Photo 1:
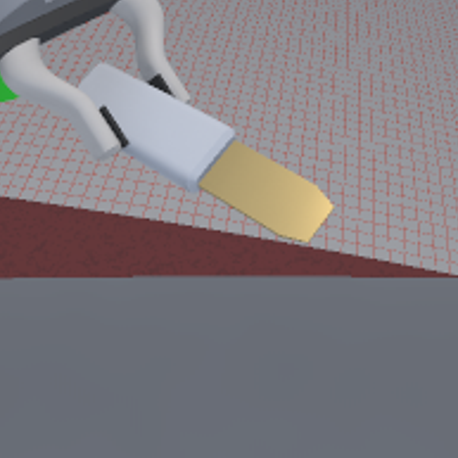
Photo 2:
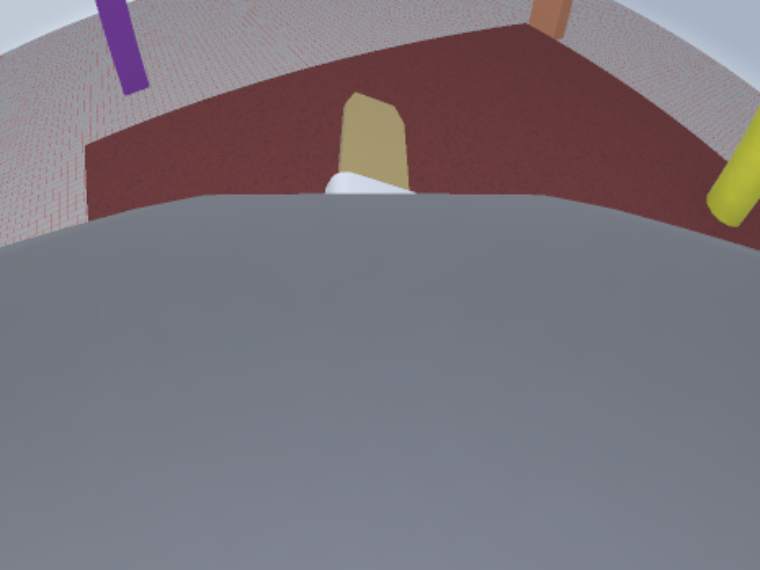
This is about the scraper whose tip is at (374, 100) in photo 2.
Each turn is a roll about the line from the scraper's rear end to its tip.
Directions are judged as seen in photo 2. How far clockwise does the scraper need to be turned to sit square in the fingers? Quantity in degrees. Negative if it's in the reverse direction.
-24
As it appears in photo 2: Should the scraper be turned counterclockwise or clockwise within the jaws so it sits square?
counterclockwise
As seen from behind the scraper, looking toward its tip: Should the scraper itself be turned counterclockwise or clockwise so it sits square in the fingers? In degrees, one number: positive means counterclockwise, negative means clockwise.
+24
